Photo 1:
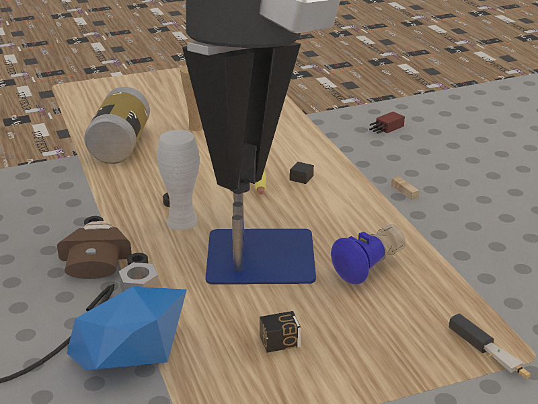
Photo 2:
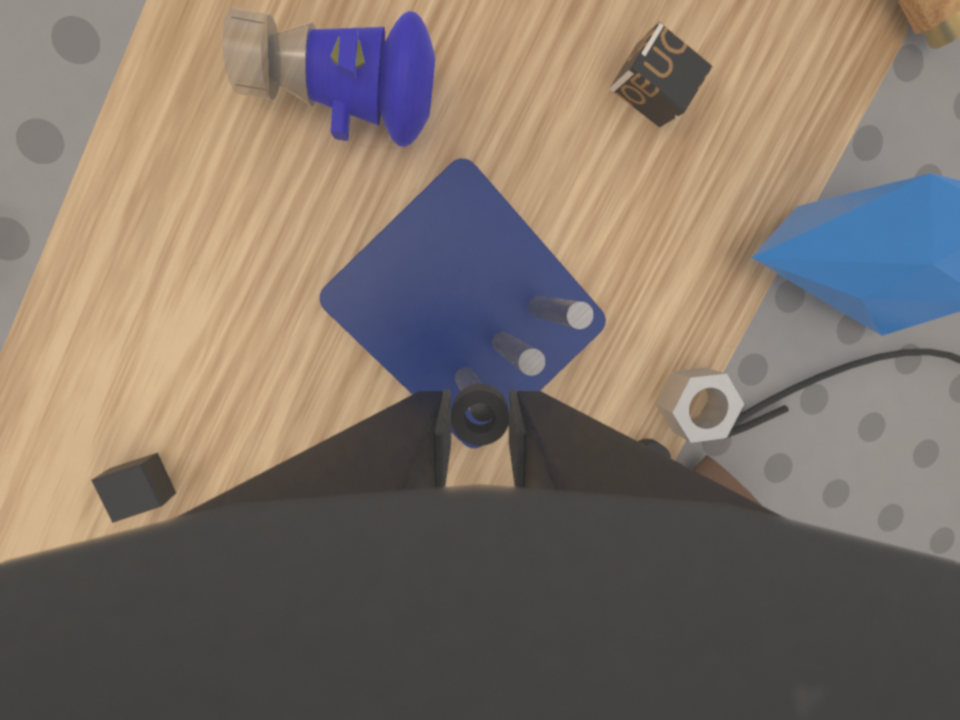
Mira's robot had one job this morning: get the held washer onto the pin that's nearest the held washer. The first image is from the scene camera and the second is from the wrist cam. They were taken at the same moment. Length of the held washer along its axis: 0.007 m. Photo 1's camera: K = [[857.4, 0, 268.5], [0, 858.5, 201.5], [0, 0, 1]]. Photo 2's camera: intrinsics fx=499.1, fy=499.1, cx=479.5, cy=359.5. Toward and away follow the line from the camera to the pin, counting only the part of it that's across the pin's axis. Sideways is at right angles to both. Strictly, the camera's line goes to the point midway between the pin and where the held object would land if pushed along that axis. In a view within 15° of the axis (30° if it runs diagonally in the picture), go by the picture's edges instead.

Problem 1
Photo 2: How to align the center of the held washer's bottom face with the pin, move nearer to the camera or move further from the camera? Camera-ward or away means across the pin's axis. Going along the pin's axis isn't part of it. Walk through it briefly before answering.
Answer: Photo 2: leading end at (480, 410), pin at (483, 408)
Photo 1: leading end at (239, 189), pin at (238, 191)
Let g be the gap along the axis, d the offset away from photo 2's camera, and s the offset to the right in photo 2
s ≈ -1.1 mm
In photo 2 it looks -0.2 mm out along the axis: 0.3 g + 0.95 d + 0.01 s = -0.2
In photo 1 it looks 1.7 mm out along the axis: 0.87 g + 0.14 d - 0.48 s = 1.7
Solving: g = 1.5 mm, d = -0.7 mm
Answer: further
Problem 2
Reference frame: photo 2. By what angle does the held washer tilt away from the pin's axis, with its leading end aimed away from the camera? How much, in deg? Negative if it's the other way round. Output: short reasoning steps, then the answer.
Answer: Leading end at (480, 410)
10 mm back along its center line: (480, 423)
If it were straight, that would be at (485, 420)
The difference has a component of 0.1 px further from the camera
At about 3.64 px/mm, that's 0.1 / 3.64 = 0.0 mm
Its rear end leans asin(0.0 / 10) = 0° that way
Answer: 0
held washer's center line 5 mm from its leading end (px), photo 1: (239, 183)
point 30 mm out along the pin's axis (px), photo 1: (237, 157)
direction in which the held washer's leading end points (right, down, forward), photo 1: [-0.04, 0.93, 0.36]
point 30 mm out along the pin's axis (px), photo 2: (504, 442)
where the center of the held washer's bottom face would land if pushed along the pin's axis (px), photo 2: (479, 408)
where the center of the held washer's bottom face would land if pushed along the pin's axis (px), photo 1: (239, 191)
